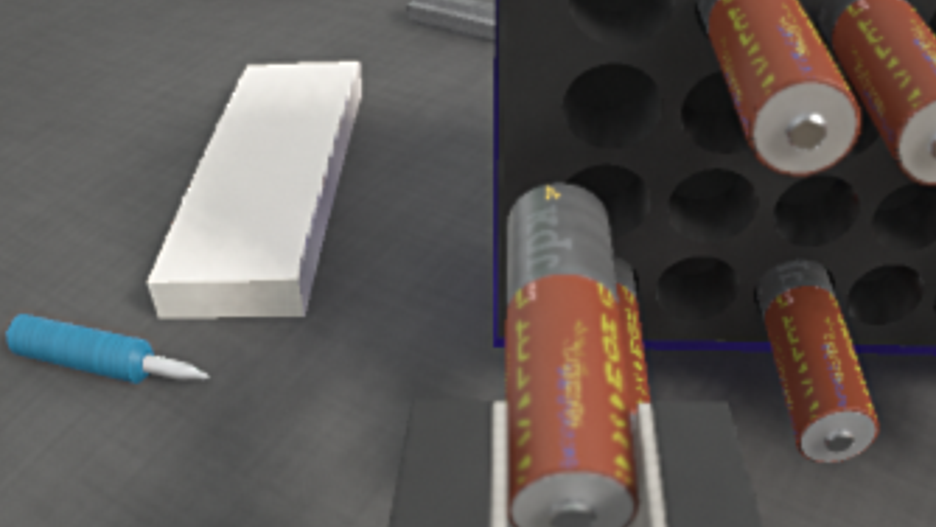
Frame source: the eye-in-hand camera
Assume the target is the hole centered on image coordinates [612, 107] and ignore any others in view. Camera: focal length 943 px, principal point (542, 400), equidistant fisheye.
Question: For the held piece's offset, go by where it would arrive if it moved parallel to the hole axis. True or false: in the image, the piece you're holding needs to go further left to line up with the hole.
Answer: False
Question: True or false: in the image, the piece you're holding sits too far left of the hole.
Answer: True
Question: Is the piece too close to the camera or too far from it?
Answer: Too far
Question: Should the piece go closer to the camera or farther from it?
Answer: Closer
